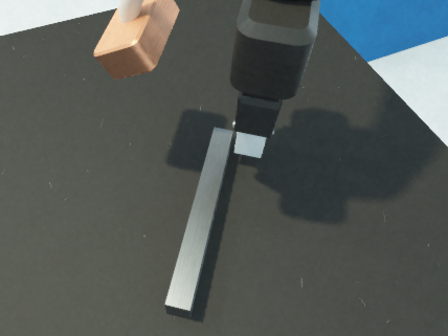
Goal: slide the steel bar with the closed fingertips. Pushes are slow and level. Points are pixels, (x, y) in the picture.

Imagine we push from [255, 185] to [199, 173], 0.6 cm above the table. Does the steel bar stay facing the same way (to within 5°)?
No
